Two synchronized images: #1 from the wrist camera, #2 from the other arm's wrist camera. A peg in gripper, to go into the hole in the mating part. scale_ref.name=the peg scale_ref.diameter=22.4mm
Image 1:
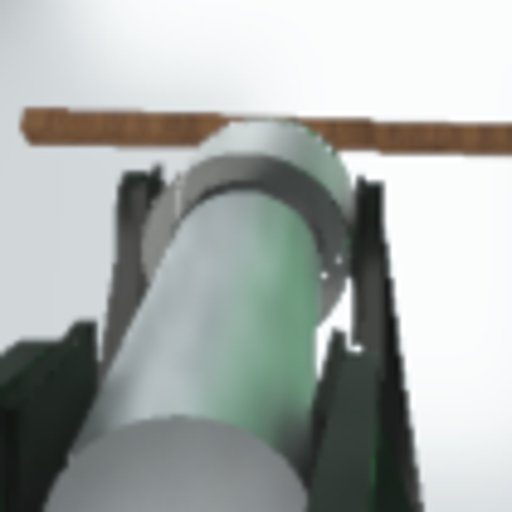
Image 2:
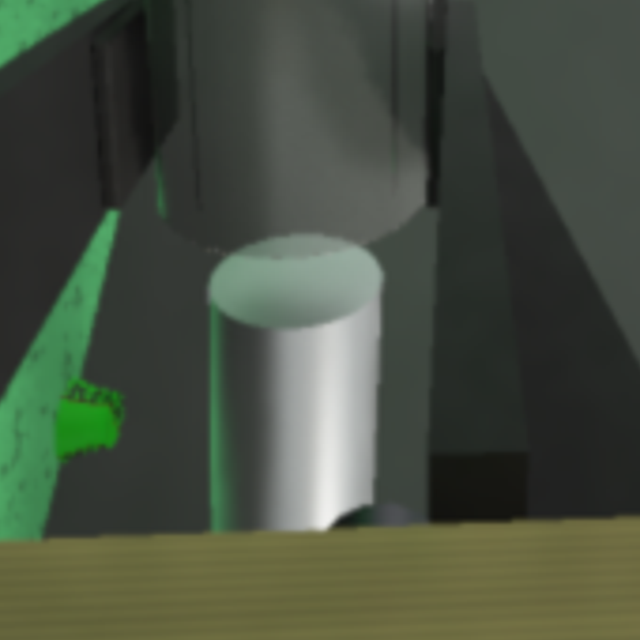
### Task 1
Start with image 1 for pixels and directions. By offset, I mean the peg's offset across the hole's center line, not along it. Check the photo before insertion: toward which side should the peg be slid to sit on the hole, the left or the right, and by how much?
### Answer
The left, 1 mm

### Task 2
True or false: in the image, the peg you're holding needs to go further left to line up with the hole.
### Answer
True

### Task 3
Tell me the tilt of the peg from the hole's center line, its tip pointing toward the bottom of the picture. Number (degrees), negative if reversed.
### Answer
0
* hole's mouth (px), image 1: [247, 255]
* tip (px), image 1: [244, 263]
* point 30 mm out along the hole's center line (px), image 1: [228, 302]
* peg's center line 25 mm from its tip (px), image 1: [234, 306]
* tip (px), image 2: [297, 278]
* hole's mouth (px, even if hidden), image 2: [298, 189]
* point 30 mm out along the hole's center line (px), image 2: [303, 387]
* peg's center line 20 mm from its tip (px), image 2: [295, 404]
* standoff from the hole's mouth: 1.4 cm
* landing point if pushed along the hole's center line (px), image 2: [294, 181]
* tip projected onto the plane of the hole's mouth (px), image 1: [252, 243]
